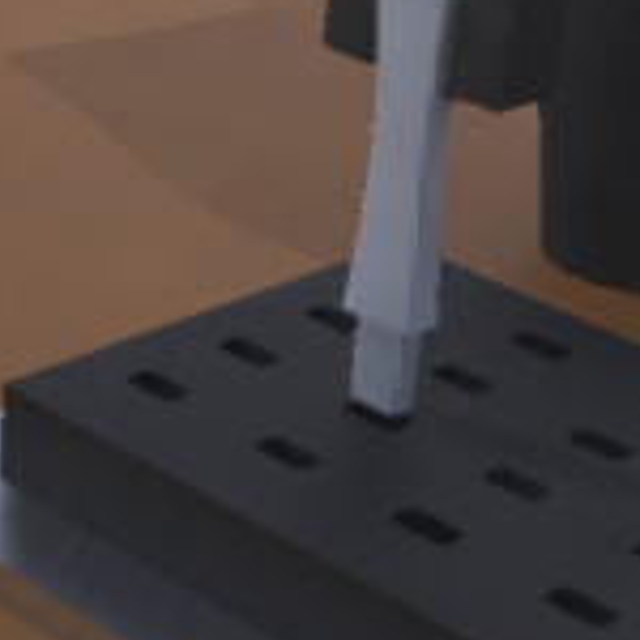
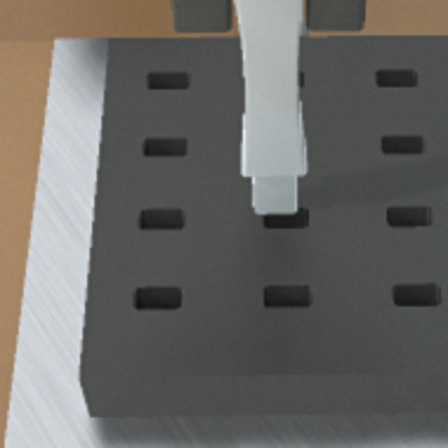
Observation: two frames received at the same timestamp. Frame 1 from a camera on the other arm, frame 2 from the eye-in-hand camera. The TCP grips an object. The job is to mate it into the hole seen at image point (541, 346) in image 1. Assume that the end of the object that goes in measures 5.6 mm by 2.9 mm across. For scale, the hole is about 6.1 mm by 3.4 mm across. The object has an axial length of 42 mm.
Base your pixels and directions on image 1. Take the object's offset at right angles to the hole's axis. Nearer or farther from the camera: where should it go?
farther
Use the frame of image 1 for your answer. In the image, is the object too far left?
Yes
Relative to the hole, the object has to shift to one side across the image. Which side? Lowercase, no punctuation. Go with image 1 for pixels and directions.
right
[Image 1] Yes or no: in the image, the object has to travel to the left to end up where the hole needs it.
No
